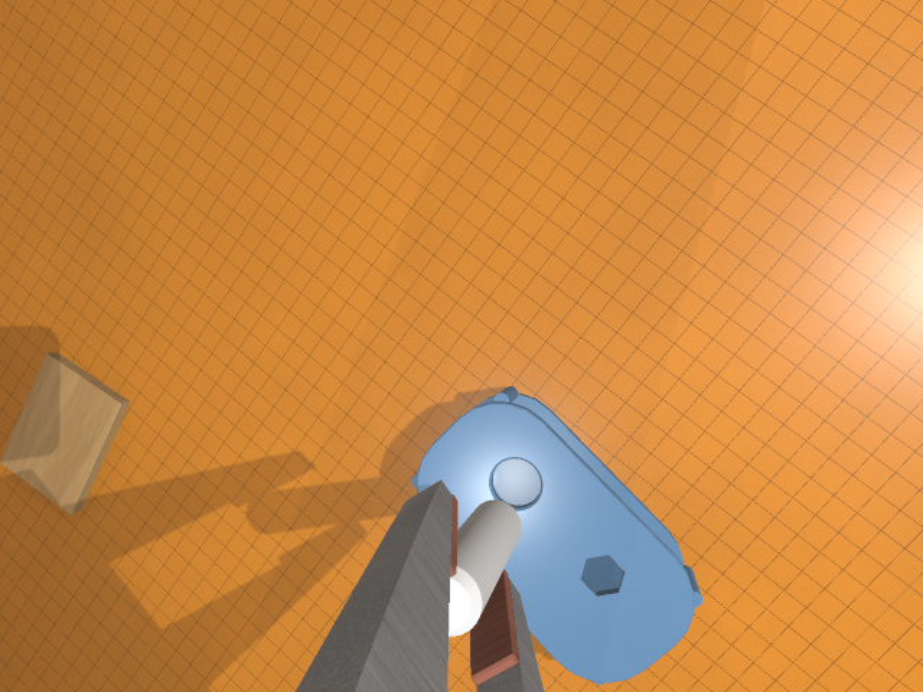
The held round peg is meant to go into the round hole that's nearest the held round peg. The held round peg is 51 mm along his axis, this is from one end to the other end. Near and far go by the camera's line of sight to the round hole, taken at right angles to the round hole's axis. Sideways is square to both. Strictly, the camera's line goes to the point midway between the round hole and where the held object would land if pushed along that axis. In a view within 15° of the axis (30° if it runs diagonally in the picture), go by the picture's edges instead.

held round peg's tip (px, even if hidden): [497, 523]
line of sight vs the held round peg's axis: 20°

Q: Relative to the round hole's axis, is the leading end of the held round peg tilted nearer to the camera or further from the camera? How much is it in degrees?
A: further, 1°
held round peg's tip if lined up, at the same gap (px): [498, 514]

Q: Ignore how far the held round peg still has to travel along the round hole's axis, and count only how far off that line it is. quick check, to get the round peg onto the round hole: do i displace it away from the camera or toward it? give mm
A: toward the camera, 2.3 mm

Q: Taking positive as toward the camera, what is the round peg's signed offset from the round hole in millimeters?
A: -2.3 mm
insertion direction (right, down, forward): [0.23, -0.04, 0.97]

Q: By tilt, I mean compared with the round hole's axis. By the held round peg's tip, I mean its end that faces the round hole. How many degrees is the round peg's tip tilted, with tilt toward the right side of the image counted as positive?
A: 2°

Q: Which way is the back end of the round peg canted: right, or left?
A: It's canted left.
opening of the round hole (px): [515, 484]
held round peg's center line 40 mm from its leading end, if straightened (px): [462, 589]
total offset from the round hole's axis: 0.24 cm
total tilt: 2°
